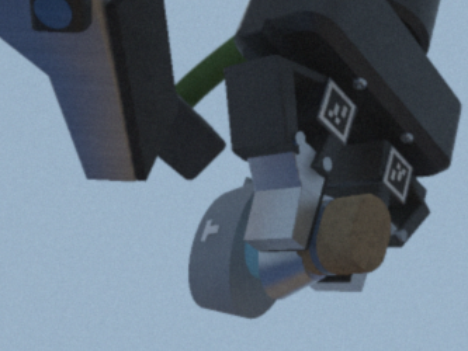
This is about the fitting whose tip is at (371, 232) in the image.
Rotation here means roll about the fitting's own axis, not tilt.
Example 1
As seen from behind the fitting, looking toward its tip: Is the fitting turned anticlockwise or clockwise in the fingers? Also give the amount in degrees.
3° clockwise
